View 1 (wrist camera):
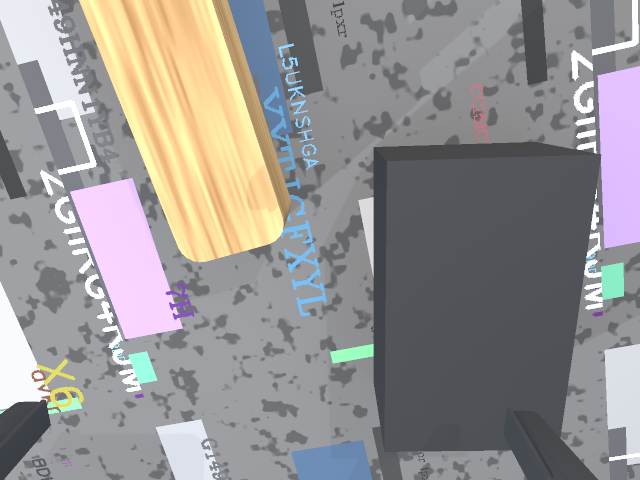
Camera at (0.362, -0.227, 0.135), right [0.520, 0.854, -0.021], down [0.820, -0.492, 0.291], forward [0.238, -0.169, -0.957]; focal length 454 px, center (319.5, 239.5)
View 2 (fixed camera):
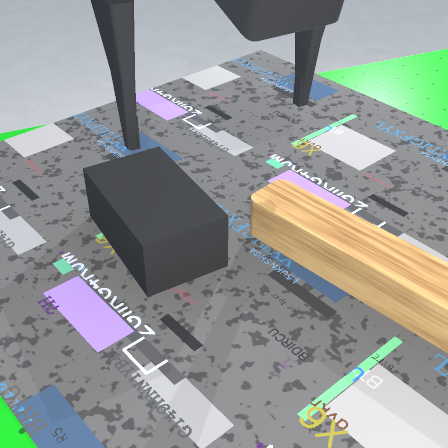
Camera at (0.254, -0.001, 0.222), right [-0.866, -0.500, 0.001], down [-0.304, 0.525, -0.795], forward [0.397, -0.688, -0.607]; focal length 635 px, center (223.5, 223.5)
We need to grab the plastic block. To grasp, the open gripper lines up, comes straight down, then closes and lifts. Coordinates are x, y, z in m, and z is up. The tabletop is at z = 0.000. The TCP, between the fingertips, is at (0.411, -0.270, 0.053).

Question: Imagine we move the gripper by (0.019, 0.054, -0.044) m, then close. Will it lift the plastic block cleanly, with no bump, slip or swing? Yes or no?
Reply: Yes
